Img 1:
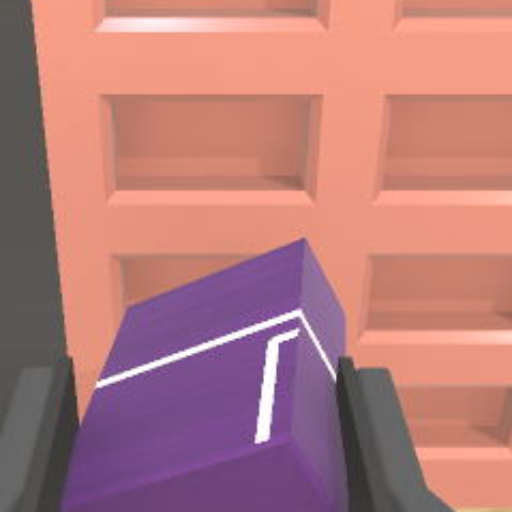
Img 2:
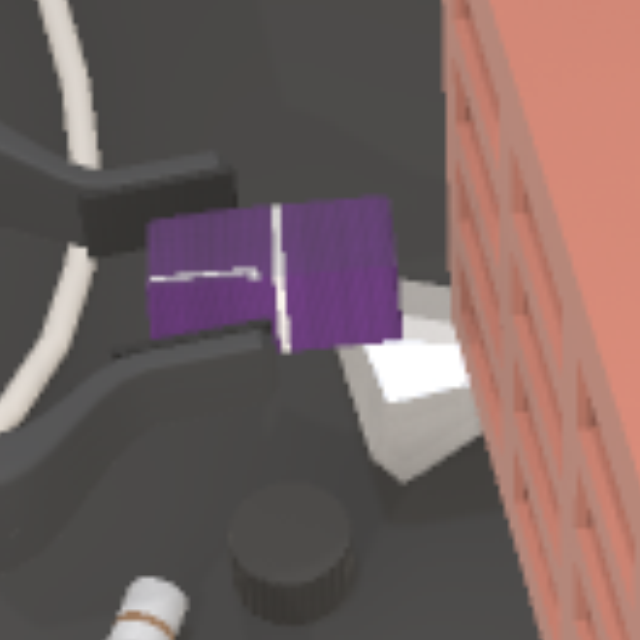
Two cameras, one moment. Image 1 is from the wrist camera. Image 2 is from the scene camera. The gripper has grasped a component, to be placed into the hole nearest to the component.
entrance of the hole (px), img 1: (210,300)
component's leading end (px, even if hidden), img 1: (234,308)
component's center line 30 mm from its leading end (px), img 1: (200,480)
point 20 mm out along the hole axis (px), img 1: (210,386)
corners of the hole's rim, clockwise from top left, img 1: (118,262), (301,262), (296,336), (123,336)
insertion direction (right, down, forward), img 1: [0.00, -0.50, 0.86]
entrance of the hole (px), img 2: (478,262)
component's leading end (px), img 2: (396,266)
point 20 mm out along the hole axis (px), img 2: (343,288)
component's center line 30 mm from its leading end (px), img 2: (186,285)
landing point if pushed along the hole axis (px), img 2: (482,250)
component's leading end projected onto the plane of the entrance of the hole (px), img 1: (232,259)

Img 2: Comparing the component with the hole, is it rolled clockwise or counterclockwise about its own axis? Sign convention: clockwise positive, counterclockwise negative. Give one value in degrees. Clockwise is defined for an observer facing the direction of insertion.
-28

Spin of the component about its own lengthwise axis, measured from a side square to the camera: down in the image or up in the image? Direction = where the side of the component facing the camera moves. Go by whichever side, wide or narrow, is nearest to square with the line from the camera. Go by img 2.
down

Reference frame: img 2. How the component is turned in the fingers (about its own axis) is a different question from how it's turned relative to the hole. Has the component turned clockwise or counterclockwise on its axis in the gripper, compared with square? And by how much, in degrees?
counterclockwise, 28°

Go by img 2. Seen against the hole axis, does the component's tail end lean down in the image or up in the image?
up

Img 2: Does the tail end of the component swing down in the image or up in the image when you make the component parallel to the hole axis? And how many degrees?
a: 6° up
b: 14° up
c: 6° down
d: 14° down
c

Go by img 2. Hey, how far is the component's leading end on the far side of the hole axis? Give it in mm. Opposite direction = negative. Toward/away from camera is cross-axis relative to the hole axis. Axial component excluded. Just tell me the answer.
-7.2

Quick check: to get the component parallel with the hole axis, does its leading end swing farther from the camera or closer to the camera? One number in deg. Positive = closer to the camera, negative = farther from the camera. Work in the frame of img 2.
-6

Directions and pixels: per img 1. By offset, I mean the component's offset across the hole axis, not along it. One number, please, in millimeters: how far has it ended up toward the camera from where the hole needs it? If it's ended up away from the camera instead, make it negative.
+6.5 mm

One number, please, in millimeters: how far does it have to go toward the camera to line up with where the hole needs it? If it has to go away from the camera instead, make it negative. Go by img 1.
-6.5 mm

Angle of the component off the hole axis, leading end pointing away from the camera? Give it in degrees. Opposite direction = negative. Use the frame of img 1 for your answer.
-1

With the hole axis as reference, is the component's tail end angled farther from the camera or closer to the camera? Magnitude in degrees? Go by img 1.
farther, 1°
